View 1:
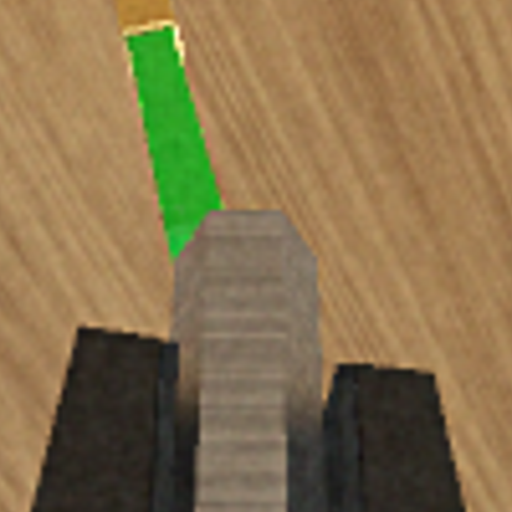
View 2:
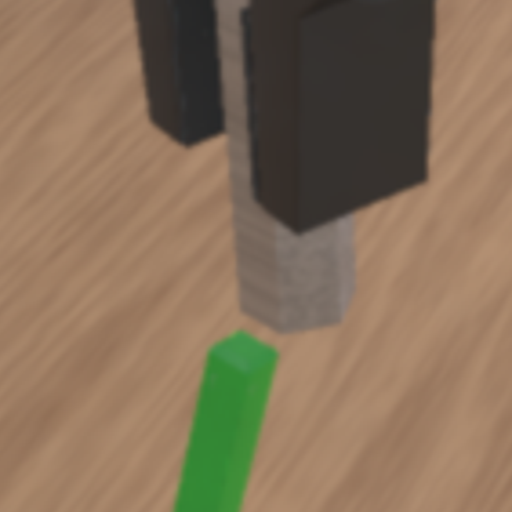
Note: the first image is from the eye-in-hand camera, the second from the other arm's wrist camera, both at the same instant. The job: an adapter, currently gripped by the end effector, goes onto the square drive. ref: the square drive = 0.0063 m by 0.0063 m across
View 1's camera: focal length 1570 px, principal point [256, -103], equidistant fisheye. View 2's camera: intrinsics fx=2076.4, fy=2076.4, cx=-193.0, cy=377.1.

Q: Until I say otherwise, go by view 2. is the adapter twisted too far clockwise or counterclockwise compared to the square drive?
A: clockwise
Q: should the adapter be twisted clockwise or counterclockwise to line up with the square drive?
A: counterclockwise
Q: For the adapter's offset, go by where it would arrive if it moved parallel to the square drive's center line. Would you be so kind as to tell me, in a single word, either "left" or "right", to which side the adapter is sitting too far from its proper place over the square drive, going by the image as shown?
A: right
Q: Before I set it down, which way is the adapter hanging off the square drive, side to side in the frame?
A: Right
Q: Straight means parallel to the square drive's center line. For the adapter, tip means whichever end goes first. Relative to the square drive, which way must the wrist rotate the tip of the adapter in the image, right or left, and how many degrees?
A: Left, 13 degrees
